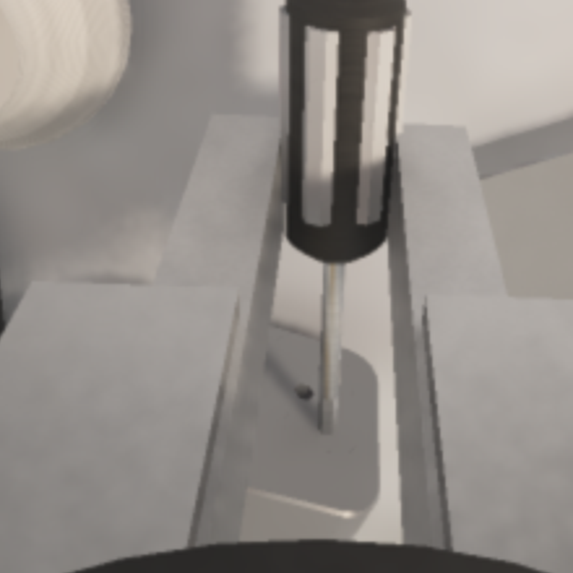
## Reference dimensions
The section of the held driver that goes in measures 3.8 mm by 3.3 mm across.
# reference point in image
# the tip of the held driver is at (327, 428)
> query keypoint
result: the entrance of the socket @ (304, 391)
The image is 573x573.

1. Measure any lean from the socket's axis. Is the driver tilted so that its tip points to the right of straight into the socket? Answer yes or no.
yes

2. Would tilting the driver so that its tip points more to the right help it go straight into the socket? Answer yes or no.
no

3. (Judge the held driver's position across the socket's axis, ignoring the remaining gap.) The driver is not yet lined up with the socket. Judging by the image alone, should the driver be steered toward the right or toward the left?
Toward the left

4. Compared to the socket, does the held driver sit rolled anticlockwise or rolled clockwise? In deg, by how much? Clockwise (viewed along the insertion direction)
Hard to tell from this view: somewhere between 17° clockwise and 28° anticlockwise. I'd look again from closer, or from another side.

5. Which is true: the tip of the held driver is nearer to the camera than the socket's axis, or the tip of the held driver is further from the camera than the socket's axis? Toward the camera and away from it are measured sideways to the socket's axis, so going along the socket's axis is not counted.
Nearer

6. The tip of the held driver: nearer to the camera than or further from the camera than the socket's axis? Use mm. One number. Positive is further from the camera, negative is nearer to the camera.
-6.3

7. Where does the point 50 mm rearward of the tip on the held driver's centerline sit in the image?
(336, 220)

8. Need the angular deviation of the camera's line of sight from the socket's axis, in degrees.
46°

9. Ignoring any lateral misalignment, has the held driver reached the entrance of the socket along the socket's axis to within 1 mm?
Yes

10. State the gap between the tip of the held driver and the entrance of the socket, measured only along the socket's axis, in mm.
0.7 mm

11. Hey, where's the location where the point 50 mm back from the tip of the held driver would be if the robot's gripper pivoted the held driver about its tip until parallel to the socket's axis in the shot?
(436, 241)

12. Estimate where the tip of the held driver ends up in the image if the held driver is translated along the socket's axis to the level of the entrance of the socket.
(325, 431)
